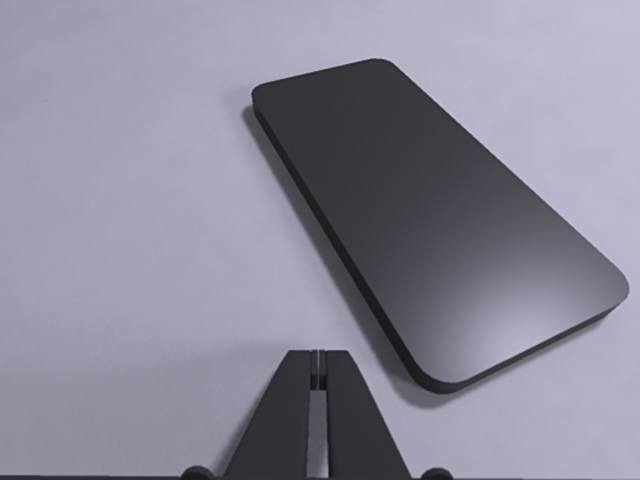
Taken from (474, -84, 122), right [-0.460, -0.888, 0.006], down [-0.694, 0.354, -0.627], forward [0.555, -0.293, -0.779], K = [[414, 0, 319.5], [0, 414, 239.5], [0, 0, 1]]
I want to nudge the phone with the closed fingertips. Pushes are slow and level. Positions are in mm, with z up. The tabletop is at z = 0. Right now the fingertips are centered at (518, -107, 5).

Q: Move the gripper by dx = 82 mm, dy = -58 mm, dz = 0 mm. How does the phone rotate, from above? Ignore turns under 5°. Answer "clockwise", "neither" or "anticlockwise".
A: clockwise

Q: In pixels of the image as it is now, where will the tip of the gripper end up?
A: (350, 144)

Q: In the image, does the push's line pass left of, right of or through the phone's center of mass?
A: Left of it

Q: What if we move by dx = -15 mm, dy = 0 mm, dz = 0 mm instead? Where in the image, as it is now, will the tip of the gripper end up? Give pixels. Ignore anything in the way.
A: (343, 403)

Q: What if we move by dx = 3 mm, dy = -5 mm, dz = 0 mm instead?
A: (328, 342)
